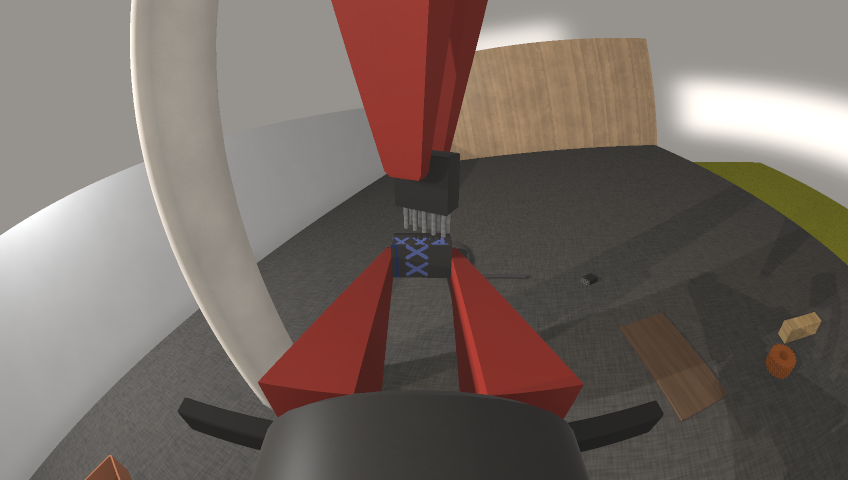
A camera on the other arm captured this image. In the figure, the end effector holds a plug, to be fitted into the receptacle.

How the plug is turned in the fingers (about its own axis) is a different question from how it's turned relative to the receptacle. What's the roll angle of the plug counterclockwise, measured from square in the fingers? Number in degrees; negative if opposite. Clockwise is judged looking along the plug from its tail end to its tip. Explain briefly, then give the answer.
Across its tip, its midline runs from (407, 225) to (447, 234)
Square in the fingers, that would run from (407, 225) to (447, 234)
So it's rolled about 0°
So: 0
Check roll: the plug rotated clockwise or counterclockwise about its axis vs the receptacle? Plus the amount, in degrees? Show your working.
Across its tip, its midline runs from (407, 225) to (447, 234)
Matched to the receptacle, that would run from (403, 230) to (449, 229)
So it's rolled about 30° clockwise
So: Clockwise, 30°
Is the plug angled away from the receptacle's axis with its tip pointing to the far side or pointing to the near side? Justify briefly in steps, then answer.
If it were straight, the plug would be seen about 69° from end-on
It's seen about 64° from end-on
Its tail end leans 69 - 64 = 5° to the near side, so its tip points to the far side
So: Far side
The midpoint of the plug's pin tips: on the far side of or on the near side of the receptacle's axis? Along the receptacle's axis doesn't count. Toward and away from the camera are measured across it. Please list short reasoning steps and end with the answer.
Tip at (426, 230), receptacle at (428, 237)
Gap along the axis ≈ 25.0 mm
Pushed straight in, it lands at (425, 313)
Its miss has a component of 72.4 px to the near side
Scale that way ≈ 1.3 px/mm
Offset = 72.4 / 1.3 = 55.7 mm
So: Near side
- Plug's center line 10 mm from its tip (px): (426, 191)
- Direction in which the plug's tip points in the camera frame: [0.01, 0.89, 0.46]
